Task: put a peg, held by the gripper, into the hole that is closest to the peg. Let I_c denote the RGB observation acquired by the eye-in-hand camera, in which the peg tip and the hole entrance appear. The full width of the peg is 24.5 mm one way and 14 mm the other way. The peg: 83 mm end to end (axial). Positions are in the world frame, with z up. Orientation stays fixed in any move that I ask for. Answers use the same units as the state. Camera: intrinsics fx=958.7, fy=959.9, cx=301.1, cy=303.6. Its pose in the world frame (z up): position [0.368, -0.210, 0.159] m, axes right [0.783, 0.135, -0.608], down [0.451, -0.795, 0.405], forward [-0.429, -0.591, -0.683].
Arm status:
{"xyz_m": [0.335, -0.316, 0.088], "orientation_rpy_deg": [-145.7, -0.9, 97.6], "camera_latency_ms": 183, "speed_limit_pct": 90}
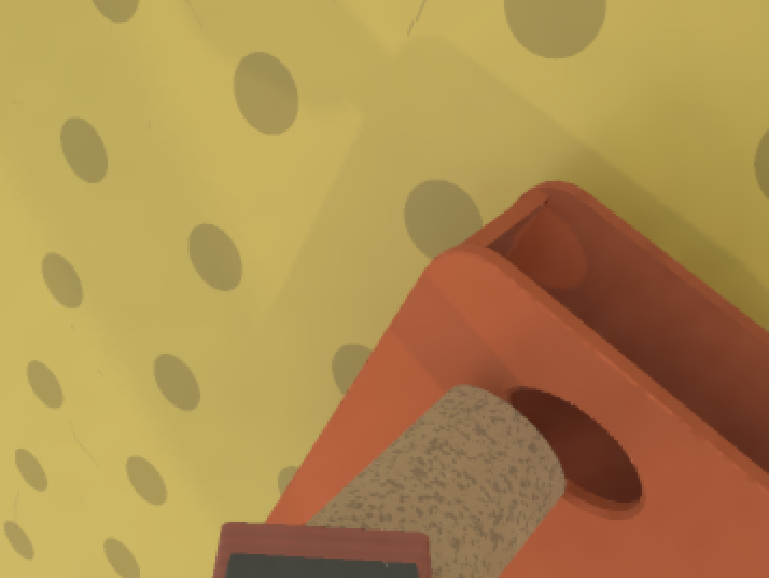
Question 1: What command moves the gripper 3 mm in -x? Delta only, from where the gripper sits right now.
[-0.003, 0.000, 0.000]

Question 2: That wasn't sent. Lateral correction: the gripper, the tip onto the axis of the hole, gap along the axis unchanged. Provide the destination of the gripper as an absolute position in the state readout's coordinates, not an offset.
[0.344, -0.315, 0.088]
